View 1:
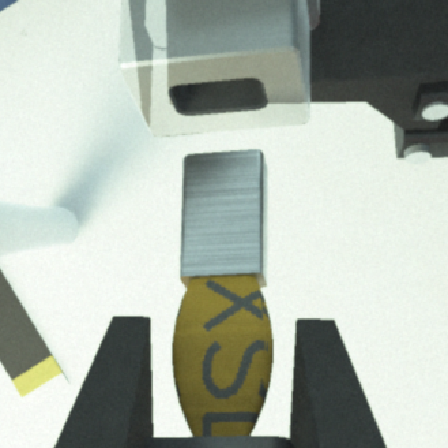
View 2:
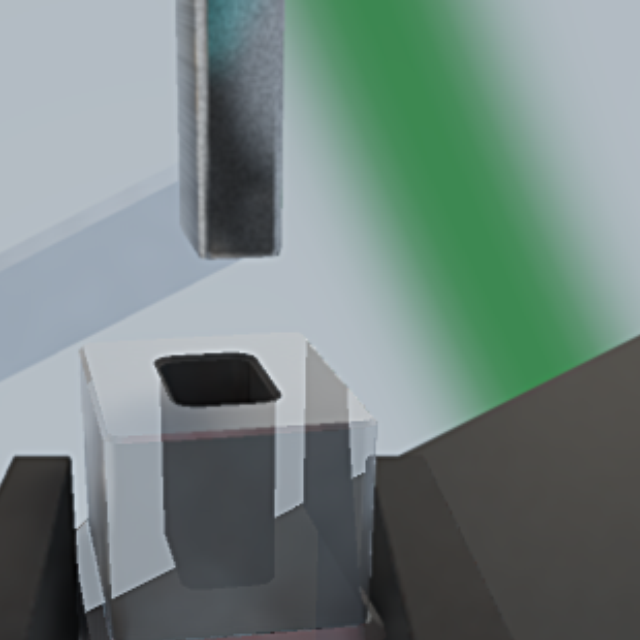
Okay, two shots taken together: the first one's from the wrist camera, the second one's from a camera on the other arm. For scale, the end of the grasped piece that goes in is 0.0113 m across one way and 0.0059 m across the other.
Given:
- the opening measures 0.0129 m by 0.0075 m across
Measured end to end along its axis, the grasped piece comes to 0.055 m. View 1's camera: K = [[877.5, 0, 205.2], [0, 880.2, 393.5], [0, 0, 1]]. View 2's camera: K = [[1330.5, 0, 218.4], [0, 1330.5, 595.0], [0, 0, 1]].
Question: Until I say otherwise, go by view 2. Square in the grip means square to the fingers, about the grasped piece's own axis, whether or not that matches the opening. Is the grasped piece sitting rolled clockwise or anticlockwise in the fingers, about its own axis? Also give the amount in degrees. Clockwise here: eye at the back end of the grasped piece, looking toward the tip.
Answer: 10.1 degrees anticlockwise
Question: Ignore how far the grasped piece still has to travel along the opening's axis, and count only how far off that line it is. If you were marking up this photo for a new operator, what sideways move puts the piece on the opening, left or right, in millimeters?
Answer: Left, 1.1 mm
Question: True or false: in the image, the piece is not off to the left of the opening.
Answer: True
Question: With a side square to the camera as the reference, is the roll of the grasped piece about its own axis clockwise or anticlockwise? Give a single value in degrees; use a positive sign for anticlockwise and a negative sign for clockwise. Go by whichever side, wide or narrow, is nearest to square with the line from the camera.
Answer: 9.3
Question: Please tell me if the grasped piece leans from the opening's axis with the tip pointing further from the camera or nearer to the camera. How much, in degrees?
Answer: 0.0 degrees
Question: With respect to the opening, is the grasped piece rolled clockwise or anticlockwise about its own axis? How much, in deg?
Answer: 0.7 degrees clockwise
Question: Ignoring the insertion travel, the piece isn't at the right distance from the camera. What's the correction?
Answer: Move it farther from the camera.
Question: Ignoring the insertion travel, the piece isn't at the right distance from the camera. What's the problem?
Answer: It's too close to the camera.
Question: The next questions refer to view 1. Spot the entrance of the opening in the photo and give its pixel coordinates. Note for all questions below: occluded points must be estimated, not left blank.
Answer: x=218, y=97
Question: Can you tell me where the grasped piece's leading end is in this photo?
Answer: x=225, y=161
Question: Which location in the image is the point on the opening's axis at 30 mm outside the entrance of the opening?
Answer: x=214, y=296
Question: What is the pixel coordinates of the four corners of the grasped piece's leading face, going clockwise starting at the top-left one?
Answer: x=183, y=154, x=261, y=148, x=266, y=167, x=192, y=173
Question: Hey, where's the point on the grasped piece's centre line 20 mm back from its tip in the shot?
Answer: x=223, y=297
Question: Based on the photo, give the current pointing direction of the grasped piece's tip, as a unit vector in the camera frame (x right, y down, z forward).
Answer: [0.02, -0.97, 0.23]
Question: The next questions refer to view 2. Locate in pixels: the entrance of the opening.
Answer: x=215, y=378
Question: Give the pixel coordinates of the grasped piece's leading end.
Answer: x=228, y=242
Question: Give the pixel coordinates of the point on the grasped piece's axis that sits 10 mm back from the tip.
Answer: x=228, y=96
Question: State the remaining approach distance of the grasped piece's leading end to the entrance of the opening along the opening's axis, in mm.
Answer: 10.5 mm
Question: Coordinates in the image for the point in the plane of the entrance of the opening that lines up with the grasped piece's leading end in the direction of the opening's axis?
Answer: x=229, y=382
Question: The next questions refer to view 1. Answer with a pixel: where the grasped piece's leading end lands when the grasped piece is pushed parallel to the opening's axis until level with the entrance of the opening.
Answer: x=226, y=93
